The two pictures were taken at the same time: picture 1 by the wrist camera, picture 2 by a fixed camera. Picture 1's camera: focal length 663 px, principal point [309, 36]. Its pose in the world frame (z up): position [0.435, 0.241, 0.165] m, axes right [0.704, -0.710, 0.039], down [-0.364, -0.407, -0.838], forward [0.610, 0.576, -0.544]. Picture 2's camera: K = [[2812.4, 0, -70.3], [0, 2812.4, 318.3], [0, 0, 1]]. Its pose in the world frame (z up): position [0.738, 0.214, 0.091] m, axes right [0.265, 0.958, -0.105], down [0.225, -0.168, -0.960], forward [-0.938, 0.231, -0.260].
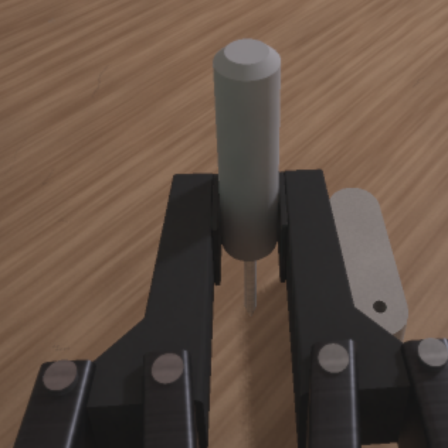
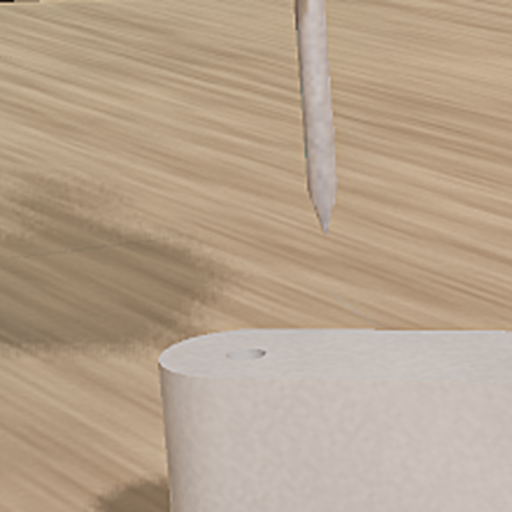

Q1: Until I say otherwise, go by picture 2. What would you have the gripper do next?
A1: Move the held tool 7.9 mm left and 30.2 mm towards the camera. Then push it straight in.
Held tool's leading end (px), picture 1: [250, 315]
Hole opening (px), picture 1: [379, 306]
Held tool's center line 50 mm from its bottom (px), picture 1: [248, 157]
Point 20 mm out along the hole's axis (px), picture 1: [388, 252]
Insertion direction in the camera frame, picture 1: [-0.04, 0.84, 0.54]
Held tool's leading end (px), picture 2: [325, 233]
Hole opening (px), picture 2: [246, 354]
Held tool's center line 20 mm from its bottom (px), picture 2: [311, 25]
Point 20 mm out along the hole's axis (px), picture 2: [227, 125]
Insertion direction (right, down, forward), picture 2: [0.11, 0.96, 0.26]
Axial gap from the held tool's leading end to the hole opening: 2.5 mm
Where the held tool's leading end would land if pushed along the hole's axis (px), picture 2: [327, 258]
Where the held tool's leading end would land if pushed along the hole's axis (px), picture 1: [251, 322]
